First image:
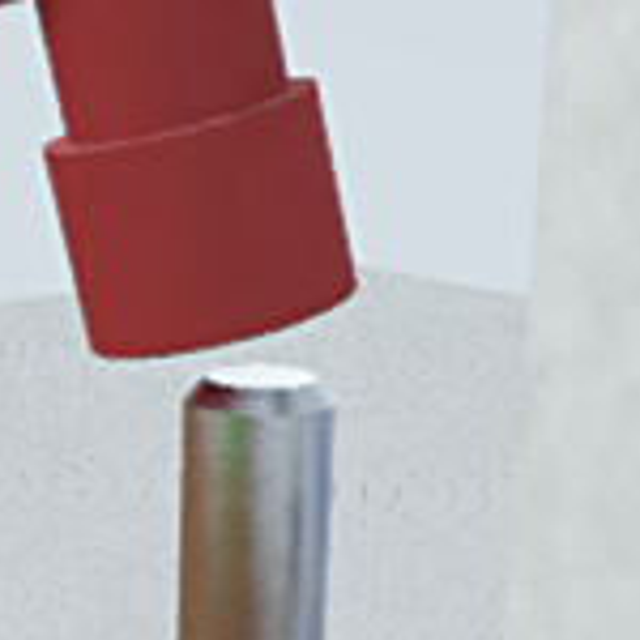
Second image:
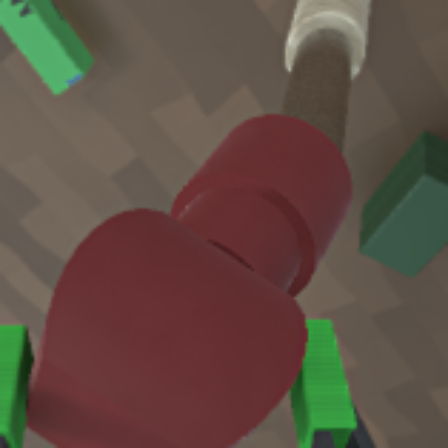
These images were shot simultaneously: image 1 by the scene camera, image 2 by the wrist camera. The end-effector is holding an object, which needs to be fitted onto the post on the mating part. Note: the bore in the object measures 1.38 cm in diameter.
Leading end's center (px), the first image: [223, 319]
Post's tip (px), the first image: [260, 376]
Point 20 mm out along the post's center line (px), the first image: [269, 136]
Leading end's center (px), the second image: [281, 183]
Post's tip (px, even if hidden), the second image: [297, 202]
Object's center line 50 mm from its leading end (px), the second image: [138, 390]
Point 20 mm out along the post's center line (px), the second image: [284, 275]
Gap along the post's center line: 3.8 mm
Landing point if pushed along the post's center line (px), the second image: [284, 171]
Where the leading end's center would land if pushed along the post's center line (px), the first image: [222, 362]
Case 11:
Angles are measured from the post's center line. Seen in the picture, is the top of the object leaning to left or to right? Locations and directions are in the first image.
left
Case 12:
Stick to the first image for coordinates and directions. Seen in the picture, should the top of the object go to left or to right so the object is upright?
right
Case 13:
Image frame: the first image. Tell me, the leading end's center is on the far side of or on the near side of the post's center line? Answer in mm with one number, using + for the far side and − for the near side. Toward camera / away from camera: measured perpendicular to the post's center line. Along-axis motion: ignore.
5.7
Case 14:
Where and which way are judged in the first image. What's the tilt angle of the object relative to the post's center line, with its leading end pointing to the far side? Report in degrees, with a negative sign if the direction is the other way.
1
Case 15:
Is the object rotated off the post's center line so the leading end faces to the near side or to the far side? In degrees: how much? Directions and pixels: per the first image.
Far side, 1 degree
